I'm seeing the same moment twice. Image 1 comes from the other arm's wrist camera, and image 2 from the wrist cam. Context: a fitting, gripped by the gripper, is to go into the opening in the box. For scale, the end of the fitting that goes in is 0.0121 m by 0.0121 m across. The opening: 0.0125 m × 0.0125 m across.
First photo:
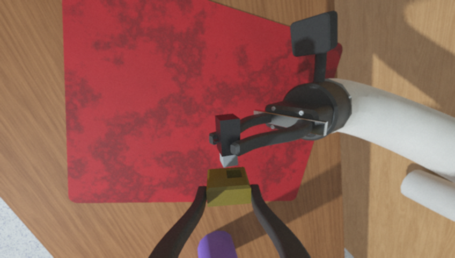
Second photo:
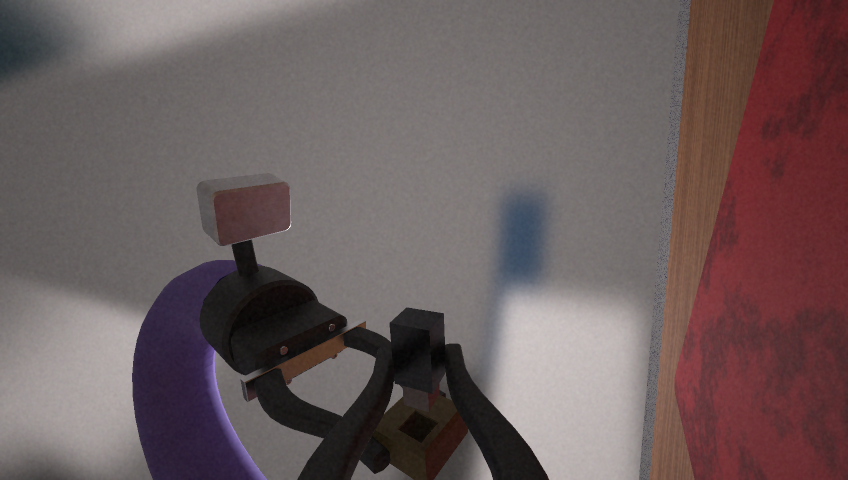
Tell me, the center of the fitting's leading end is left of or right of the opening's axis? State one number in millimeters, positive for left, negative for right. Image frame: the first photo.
4.2
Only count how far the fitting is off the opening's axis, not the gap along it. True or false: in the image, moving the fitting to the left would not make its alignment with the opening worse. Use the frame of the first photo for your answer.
False
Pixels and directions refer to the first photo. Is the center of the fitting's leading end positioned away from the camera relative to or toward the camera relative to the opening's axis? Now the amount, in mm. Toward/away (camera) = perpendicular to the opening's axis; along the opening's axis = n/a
Toward, 0.5 mm
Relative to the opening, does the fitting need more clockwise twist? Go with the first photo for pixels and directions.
Yes.
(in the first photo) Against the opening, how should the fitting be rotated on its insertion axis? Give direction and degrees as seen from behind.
Clockwise 12°
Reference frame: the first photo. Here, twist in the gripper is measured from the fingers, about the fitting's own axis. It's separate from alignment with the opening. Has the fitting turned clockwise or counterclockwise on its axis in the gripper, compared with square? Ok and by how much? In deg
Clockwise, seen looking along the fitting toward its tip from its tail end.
Clockwise, 26°
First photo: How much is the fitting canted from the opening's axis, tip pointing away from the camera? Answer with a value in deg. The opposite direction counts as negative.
0
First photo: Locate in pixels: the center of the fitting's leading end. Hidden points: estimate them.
(228, 163)
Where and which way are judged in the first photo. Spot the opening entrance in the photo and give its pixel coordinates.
(234, 173)
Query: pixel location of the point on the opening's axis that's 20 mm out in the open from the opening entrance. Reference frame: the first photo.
(233, 152)
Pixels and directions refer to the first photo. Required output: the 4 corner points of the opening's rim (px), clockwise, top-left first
(226, 170), (240, 169), (242, 176), (227, 178)
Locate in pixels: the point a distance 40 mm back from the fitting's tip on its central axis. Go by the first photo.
(226, 117)
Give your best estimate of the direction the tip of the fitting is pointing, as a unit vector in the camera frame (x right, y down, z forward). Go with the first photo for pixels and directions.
[0.04, 0.95, 0.30]
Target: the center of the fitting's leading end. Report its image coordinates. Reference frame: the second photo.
(422, 399)
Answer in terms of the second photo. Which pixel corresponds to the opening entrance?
(418, 425)
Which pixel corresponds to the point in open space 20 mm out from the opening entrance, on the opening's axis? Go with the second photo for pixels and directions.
(415, 386)
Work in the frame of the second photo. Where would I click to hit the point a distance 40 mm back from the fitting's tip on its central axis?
(417, 318)
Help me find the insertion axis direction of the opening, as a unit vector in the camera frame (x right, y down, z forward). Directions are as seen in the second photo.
[0.05, 0.97, 0.24]
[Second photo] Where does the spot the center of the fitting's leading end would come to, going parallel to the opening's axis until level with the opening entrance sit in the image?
(423, 419)
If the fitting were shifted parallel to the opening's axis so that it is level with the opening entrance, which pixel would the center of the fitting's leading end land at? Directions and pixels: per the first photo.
(229, 173)
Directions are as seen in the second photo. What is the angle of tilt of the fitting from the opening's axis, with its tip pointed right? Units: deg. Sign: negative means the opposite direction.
0
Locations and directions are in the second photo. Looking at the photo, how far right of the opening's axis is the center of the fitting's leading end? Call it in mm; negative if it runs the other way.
2.5
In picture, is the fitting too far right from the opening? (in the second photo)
Yes
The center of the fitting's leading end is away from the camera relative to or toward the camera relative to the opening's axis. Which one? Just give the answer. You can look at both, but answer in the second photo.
Away
